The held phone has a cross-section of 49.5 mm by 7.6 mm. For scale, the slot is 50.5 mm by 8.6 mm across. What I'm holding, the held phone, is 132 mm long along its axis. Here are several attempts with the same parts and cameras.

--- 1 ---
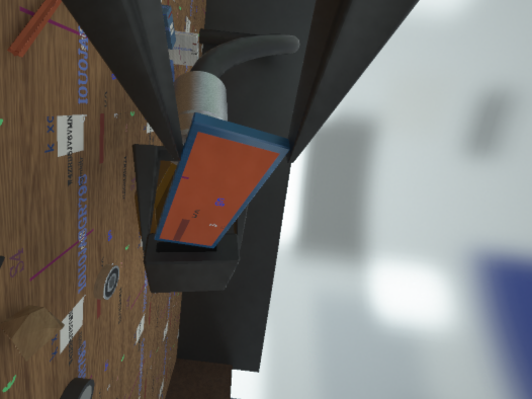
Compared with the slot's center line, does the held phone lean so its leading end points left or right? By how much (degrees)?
left, 10°

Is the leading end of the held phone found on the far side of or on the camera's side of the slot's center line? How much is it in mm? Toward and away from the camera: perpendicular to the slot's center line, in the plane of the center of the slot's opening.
far side, 2 mm

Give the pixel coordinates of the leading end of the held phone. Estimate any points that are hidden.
(185, 240)

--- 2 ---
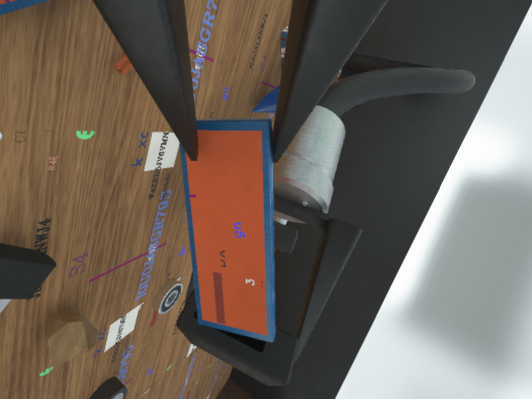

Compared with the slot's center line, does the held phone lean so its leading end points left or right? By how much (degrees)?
right, 4°

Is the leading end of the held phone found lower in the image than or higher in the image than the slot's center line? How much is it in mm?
lower, 2 mm

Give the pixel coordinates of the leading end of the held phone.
(235, 328)

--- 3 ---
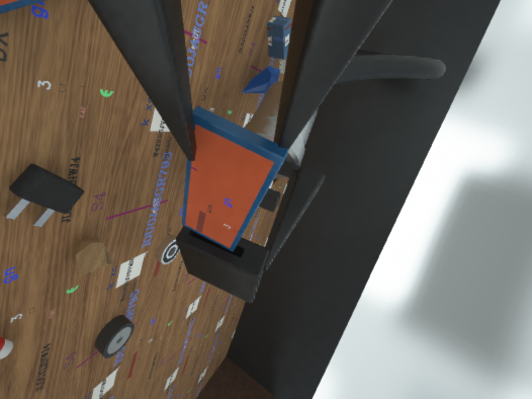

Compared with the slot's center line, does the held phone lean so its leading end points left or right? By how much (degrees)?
left, 9°

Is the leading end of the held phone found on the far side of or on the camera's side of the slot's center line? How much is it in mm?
far side, 4 mm

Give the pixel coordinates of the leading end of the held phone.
(208, 234)

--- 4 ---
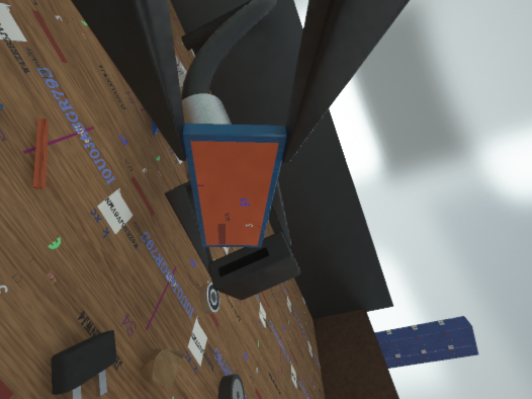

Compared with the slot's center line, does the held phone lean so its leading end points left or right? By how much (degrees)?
left, 18°

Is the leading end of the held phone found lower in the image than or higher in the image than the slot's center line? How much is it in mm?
higher, 8 mm

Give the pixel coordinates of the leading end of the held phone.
(232, 243)

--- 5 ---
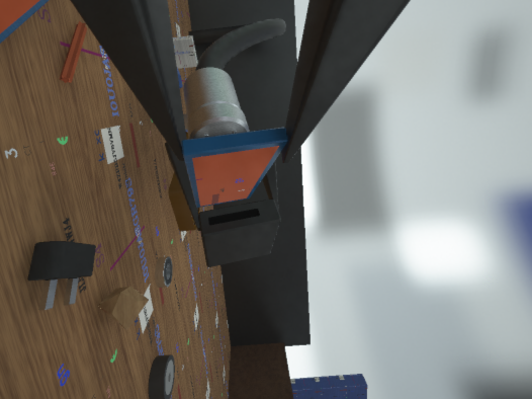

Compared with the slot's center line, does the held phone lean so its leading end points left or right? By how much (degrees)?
left, 4°

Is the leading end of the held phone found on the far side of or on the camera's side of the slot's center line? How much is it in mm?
far side, 5 mm

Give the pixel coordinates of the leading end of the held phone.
(222, 199)

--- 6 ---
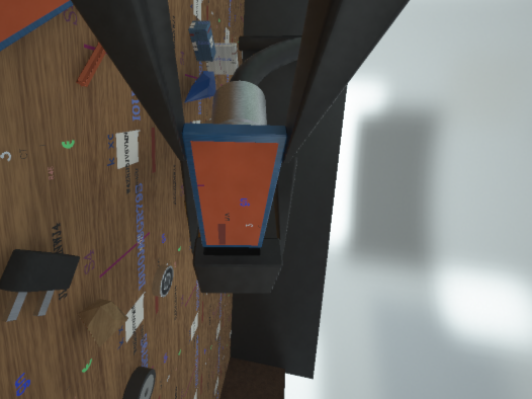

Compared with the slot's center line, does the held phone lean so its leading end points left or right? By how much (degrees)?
0°

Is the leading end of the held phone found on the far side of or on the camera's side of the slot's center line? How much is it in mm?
0 mm

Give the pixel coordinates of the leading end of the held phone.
(232, 243)

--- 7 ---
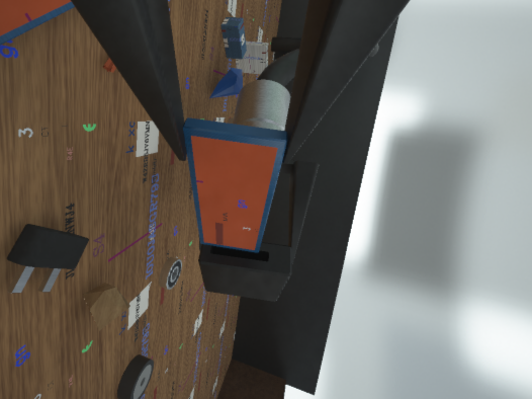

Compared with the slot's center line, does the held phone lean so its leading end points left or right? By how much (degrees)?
left, 1°

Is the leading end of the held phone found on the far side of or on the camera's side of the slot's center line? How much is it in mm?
far side, 3 mm

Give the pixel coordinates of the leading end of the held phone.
(229, 244)

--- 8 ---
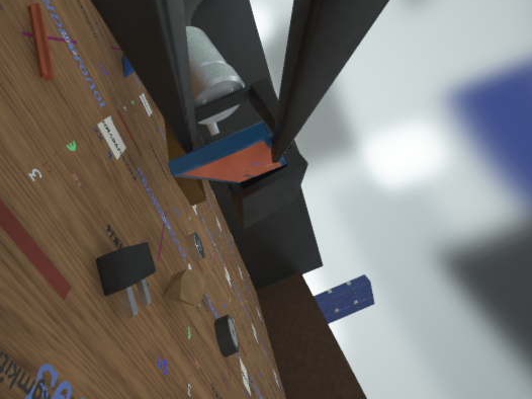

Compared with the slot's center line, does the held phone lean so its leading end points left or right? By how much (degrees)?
right, 8°

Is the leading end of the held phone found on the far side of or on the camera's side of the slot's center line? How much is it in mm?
camera's side, 2 mm

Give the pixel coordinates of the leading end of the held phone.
(260, 170)
